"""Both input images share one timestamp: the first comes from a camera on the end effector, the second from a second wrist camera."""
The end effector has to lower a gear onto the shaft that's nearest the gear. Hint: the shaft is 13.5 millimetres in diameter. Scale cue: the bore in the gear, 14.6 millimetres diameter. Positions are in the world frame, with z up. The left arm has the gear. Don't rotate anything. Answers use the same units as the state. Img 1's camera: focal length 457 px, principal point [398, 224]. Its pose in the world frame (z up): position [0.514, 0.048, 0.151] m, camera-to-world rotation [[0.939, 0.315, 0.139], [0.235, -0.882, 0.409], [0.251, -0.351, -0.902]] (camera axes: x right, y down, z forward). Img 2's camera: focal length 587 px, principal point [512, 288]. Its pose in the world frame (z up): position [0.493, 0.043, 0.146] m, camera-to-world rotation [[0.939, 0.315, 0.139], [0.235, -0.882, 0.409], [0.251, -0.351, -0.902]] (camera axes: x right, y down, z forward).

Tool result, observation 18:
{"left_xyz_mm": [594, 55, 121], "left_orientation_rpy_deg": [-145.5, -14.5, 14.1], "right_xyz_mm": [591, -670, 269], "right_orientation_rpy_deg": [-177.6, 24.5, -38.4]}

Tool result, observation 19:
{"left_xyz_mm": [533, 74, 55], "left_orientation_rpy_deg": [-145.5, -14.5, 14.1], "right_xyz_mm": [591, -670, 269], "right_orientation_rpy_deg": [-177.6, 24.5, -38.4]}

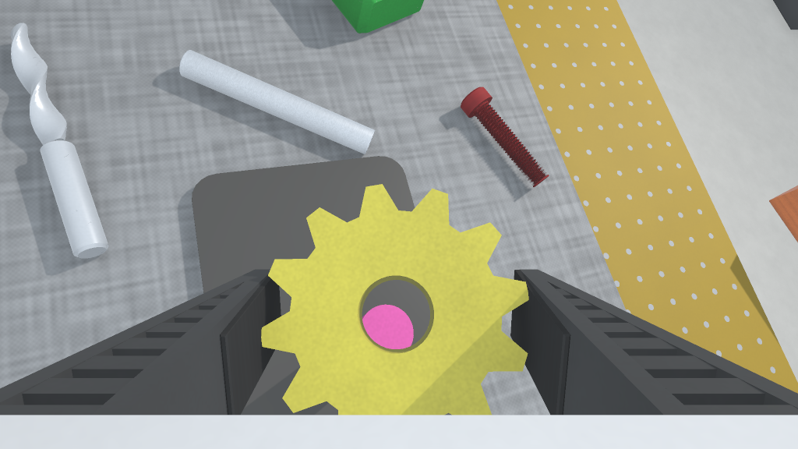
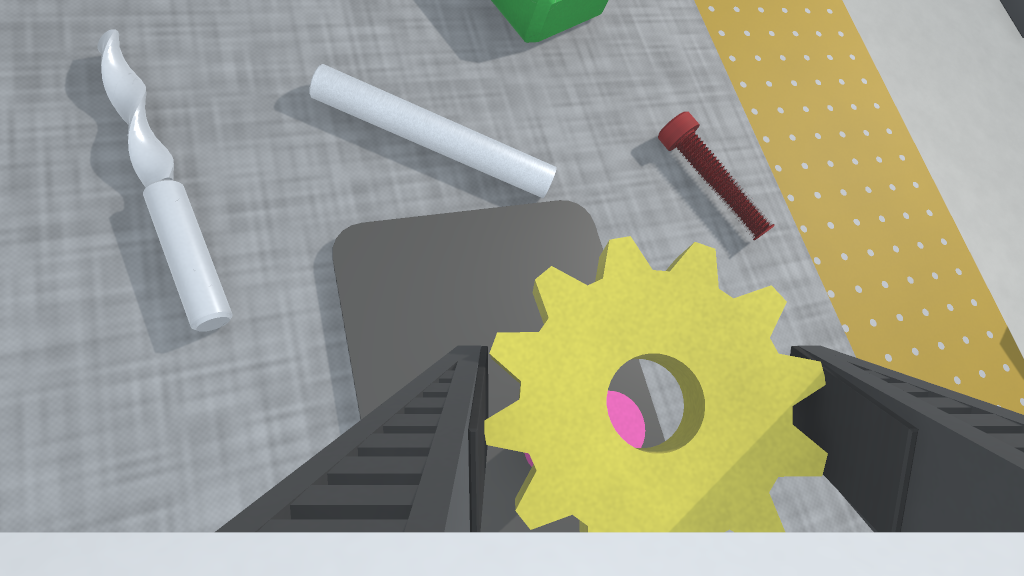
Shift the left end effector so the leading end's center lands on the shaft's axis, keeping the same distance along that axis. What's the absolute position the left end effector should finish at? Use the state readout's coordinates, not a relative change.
[535, 73, 55]
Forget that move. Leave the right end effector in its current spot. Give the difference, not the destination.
[0, 0, 0]
